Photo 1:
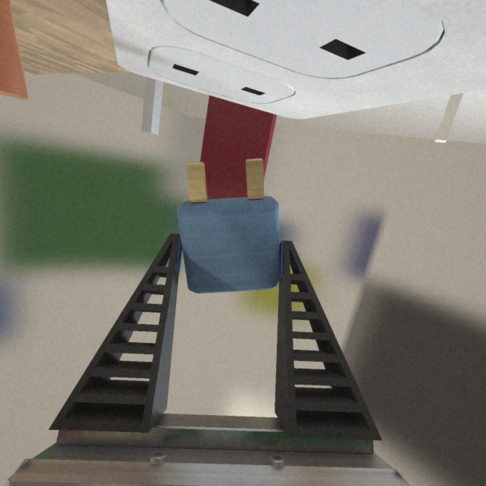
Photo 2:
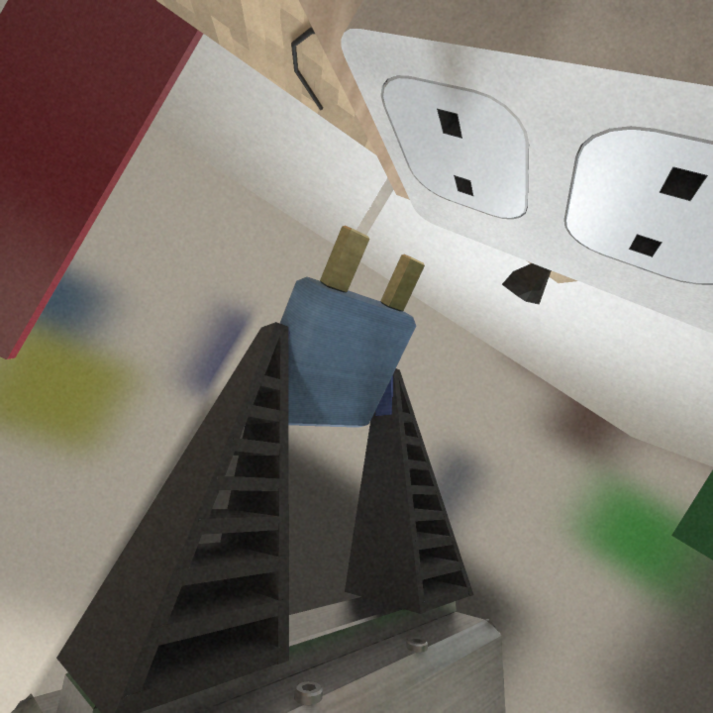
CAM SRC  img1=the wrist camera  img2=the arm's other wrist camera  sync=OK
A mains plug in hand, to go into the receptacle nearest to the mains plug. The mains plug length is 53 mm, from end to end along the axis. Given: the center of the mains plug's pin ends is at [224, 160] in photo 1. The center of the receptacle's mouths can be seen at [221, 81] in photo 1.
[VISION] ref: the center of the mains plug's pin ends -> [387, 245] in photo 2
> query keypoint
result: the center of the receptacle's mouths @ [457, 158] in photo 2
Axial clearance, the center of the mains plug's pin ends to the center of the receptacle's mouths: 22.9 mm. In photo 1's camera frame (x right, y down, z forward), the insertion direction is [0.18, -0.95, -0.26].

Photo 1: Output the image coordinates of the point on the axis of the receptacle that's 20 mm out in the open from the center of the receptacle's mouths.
[211, 148]

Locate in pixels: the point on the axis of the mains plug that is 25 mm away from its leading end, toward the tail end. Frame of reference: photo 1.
[229, 225]

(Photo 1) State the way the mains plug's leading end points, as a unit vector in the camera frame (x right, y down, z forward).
[-0.06, -0.94, -0.35]

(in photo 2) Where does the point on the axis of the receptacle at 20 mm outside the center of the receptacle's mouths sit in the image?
[413, 232]

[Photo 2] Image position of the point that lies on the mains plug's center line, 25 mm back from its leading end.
[349, 331]

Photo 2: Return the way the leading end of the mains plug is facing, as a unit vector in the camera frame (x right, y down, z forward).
[0.40, -0.88, -0.25]

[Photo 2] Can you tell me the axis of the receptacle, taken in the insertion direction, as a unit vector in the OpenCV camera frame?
[0.51, -0.86, -0.02]

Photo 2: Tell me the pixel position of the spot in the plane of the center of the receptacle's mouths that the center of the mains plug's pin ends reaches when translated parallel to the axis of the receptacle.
[433, 169]

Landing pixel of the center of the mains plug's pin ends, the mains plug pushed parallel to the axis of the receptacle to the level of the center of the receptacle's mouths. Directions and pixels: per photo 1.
[235, 93]

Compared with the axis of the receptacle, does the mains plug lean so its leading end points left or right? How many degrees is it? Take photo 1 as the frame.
14 degrees left

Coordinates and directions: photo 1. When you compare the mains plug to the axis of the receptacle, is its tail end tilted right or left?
right

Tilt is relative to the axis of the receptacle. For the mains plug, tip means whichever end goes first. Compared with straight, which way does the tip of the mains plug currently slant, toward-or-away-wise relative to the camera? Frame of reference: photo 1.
Toward the camera

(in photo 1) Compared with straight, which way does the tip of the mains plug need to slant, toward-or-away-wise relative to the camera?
Away from the camera

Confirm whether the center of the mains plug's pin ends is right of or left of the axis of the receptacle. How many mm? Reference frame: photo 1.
5 mm right

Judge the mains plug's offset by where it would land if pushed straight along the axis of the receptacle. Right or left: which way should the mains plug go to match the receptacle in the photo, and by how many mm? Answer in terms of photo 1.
Left, 5 mm

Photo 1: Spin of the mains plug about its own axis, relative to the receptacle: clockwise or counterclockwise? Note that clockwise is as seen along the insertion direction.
counterclockwise

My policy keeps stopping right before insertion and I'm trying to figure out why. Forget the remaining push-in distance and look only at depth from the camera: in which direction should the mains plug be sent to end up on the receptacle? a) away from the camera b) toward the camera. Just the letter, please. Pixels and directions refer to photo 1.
b

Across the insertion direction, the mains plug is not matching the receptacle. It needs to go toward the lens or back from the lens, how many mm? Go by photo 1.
Toward the lens, 10 mm.

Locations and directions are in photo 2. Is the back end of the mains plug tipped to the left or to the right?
right

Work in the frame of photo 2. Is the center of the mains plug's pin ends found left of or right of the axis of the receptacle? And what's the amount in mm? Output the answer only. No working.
4 mm left

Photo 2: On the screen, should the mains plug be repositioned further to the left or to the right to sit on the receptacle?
It should be repositioned further to the right.

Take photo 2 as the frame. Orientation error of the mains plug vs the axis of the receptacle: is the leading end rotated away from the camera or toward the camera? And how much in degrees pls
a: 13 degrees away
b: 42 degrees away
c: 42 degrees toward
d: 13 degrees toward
d

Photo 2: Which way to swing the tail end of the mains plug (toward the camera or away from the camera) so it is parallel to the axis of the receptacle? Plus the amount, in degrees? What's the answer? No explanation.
13 degrees toward
